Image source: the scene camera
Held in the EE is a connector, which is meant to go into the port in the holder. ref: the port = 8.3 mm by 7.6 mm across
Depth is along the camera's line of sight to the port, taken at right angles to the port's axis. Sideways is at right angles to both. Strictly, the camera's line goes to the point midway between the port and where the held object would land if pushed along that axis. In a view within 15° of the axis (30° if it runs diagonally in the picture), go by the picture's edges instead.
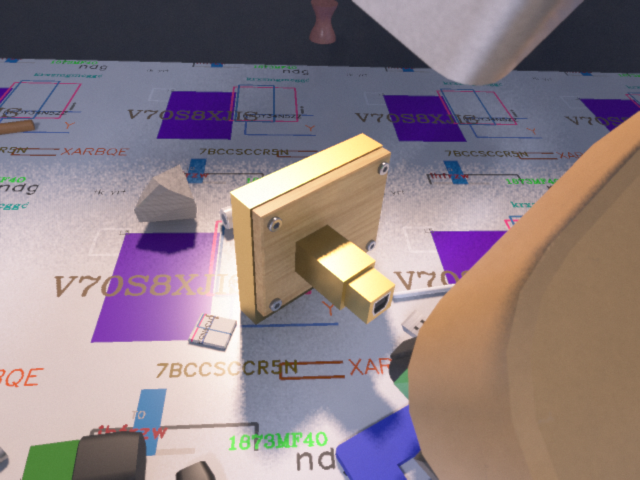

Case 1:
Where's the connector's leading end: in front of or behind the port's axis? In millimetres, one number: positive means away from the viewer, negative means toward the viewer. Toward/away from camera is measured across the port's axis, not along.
-2.0
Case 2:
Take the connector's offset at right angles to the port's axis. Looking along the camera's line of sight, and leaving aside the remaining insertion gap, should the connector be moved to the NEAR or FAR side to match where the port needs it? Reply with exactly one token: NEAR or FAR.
FAR
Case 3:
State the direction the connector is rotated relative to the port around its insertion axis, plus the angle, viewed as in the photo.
counterclockwise, 17°
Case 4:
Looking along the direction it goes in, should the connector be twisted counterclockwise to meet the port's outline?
No.
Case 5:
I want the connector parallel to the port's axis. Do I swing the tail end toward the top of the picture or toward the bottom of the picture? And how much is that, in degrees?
down, 3 degrees
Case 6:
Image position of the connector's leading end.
(409, 322)
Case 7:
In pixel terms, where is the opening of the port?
(380, 304)
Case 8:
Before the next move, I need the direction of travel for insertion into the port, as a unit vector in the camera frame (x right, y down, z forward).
[-0.67, -0.52, 0.53]
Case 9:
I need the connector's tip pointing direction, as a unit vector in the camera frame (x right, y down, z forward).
[-0.63, -0.43, 0.65]
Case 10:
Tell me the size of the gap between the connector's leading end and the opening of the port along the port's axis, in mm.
14.1 mm
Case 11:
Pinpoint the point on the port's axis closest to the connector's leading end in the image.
(408, 326)
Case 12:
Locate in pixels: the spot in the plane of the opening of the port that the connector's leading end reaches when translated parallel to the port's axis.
(382, 300)
